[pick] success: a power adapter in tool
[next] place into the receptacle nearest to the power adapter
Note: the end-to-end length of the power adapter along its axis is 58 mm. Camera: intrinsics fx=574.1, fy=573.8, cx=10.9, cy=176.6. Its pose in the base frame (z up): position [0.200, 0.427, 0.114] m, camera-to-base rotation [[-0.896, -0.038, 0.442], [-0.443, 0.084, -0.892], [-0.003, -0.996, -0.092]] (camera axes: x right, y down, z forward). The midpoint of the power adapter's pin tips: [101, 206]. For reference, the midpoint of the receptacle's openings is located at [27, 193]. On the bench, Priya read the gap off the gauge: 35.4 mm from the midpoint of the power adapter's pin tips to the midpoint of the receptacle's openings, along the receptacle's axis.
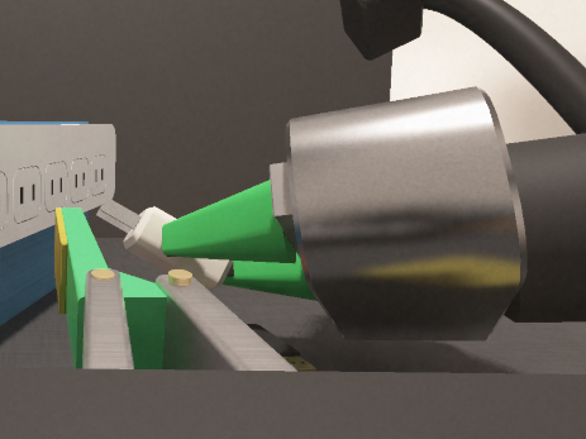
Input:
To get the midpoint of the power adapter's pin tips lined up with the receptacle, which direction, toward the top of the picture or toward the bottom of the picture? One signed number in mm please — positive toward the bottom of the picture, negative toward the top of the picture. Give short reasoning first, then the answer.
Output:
Tip at [101, 206], receptacle at [27, 193]
Gap along the axis ≈ 35.4 mm
Pushed straight in, it lands at [28, 202]
Its miss has a component of 8.1 px toward the bottom of the picture
Scale that way ≈ 2.13 px/mm
Offset = 8.1 / 2.13 = 3.8 mm
Final answer: -3.8
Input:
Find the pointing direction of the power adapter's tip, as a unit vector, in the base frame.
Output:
[0.84, 0.23, 0.49]
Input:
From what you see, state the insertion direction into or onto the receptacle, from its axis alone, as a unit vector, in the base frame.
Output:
[1.00, 0.00, 0.00]
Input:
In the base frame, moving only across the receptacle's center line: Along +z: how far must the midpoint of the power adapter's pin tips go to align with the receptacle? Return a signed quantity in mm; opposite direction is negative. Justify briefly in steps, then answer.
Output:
Move toward the bottom of the picture ≈ -3.8 mm, along [0.00, 0.14, -0.99]
Move to the far side ≈ -1.8 mm, along [0.00, -0.99, -0.14]
z: -3.8 × -0.99 + -1.8 × -0.14 = 4.0 mm
Final answer: +4.0
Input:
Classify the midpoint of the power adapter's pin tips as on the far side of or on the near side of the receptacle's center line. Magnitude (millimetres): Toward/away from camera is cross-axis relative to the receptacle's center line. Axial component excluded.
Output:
1.8 mm to the far side
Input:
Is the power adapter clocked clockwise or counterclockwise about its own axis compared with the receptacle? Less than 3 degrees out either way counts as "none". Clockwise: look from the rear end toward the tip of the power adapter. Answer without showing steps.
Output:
Clockwise
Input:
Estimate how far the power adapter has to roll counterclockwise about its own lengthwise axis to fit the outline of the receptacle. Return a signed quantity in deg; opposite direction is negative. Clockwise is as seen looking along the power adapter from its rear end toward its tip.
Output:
+27
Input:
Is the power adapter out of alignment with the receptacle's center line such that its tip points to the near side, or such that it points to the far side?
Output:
Near side
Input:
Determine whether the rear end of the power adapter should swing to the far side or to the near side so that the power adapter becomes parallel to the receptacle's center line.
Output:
Near side
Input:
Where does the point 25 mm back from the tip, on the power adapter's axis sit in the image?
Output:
[151, 235]
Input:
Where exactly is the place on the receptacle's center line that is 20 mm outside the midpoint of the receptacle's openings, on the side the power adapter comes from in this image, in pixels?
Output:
[67, 196]
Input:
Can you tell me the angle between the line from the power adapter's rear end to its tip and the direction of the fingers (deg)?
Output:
45
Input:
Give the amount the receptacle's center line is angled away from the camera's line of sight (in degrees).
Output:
66
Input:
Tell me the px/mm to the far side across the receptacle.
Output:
0.9
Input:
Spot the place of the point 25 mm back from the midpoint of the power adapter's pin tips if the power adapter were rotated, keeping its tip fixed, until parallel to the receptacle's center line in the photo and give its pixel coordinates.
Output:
[158, 210]
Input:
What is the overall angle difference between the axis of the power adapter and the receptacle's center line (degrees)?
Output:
33
